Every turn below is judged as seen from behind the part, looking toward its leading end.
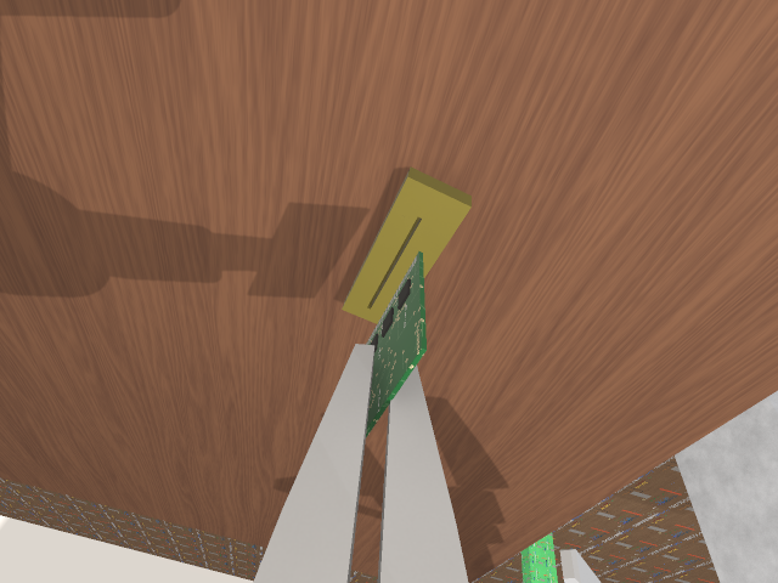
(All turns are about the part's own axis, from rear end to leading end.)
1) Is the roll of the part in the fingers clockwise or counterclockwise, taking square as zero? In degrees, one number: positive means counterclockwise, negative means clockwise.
-20
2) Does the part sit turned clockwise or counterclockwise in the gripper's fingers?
clockwise
